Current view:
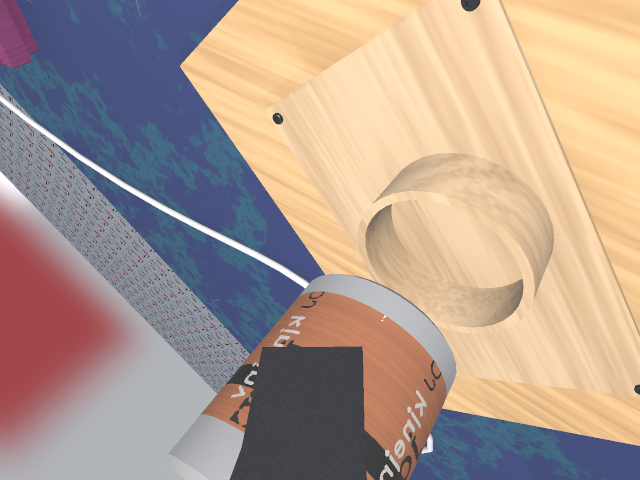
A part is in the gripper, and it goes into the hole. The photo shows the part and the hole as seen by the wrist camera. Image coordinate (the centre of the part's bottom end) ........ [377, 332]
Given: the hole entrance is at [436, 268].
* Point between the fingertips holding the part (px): [323, 412]
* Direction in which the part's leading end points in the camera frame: [0.54, -0.62, 0.57]
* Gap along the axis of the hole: 3.21 cm
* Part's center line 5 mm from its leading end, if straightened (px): [368, 344]
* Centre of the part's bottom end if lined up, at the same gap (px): [392, 339]
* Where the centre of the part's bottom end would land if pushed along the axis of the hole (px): [422, 263]
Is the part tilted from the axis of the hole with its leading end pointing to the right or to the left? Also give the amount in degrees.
Left, 1 degree
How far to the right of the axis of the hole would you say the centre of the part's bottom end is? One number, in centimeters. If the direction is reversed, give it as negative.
-0.47
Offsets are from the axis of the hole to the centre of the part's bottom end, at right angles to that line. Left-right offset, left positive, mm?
4.7 mm
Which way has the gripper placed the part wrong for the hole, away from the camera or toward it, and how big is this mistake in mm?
Away from the camera, 1.3 mm.
